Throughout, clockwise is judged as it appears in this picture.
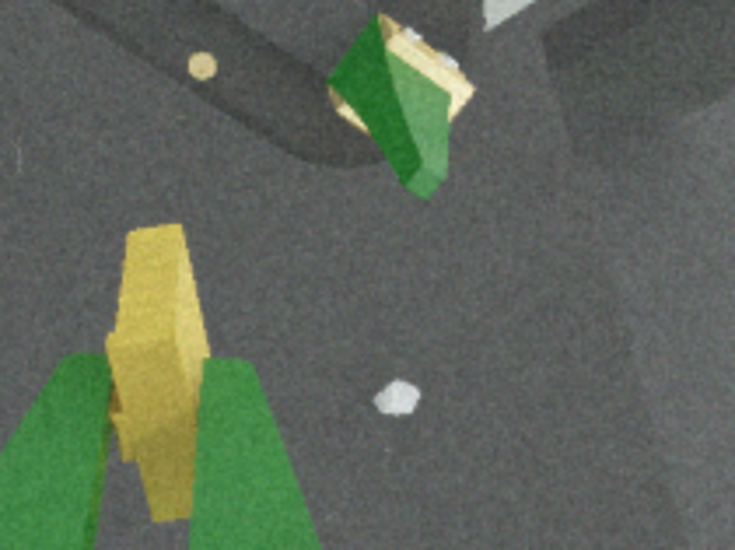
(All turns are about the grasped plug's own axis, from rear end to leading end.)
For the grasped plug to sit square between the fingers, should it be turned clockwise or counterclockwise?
Clockwise
